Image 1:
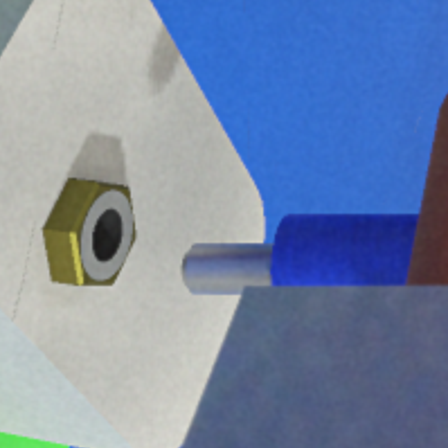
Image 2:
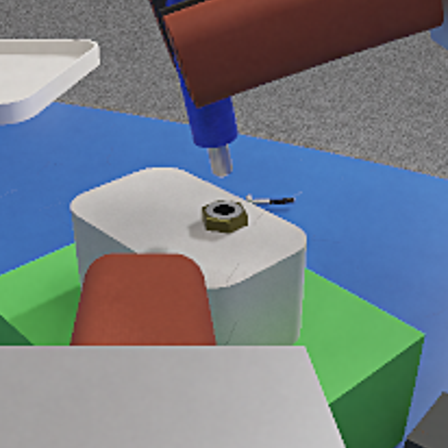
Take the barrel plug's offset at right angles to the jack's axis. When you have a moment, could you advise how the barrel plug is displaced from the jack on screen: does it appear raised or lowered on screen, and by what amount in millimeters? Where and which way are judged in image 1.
Lowered, 2.2 mm
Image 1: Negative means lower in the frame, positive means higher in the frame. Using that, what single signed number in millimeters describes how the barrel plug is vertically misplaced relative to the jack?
-2.2 mm
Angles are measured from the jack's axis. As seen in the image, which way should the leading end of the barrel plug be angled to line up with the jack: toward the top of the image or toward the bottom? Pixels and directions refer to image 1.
top
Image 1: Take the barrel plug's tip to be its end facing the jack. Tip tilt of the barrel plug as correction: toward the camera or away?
As correction, the tip should be tilted 7° away from the camera.
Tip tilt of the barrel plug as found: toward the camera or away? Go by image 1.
As found, the tip is tilted 7° toward the camera.
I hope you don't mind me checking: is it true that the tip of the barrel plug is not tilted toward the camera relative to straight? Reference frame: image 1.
No
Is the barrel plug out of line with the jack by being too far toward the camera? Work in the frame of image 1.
No
